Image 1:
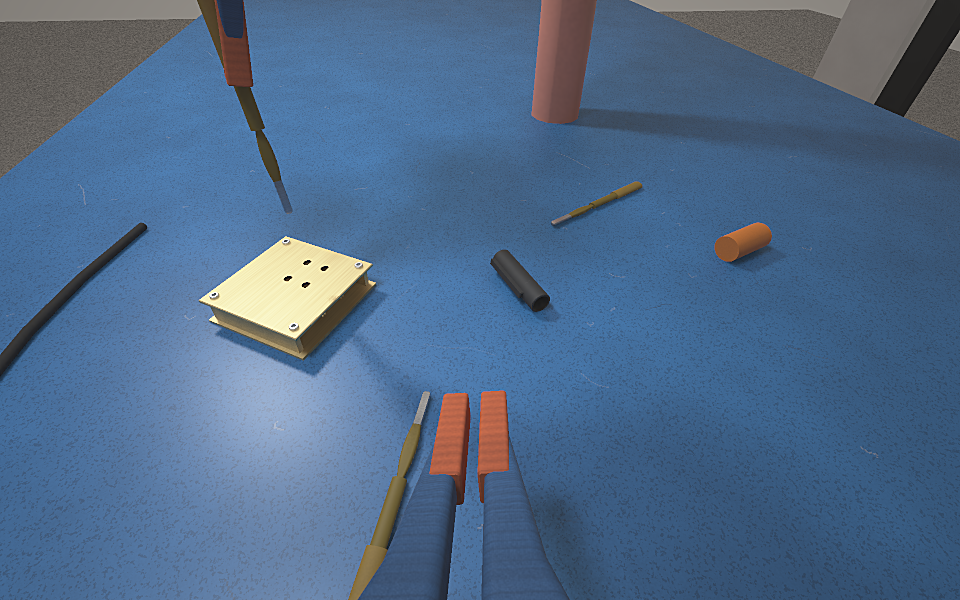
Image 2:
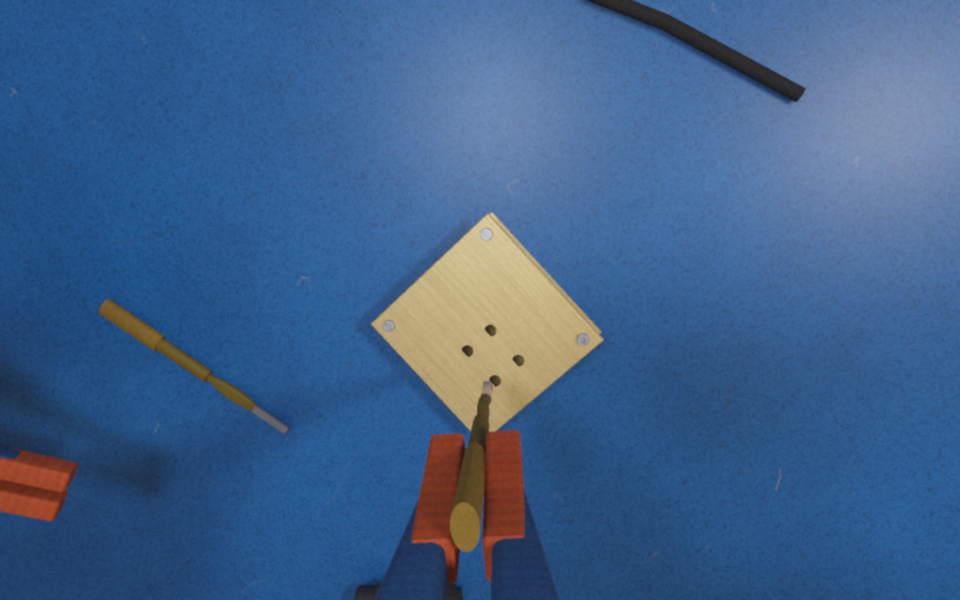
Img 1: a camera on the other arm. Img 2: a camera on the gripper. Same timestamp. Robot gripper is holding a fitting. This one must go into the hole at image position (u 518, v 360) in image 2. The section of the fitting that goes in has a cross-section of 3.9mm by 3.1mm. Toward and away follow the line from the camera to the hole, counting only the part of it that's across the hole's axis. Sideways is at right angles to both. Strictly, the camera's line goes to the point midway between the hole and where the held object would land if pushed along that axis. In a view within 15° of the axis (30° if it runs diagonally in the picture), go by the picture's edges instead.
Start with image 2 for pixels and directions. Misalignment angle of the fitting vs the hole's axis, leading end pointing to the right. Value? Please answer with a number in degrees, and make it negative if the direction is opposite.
-3

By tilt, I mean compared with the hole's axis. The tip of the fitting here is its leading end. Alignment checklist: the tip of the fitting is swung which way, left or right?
left

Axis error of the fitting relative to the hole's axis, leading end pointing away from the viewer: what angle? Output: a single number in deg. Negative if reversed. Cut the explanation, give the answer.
5

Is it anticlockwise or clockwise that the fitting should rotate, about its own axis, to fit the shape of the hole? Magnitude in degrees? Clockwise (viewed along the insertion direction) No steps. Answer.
Anticlockwise, 39°

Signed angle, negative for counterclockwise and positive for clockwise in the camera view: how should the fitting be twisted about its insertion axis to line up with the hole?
-39°

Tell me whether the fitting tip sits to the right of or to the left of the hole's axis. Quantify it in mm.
Left, 8 mm

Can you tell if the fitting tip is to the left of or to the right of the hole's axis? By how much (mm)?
Left, 8 mm
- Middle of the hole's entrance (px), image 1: [307, 262]
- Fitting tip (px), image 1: [289, 212]
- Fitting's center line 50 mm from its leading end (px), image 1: [250, 109]
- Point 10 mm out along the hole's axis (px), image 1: [303, 248]
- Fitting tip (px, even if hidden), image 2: [487, 385]
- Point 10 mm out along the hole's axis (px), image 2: [516, 367]
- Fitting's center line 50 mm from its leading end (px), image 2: [479, 435]
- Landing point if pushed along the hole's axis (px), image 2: [498, 356]
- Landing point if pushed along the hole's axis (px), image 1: [306, 271]
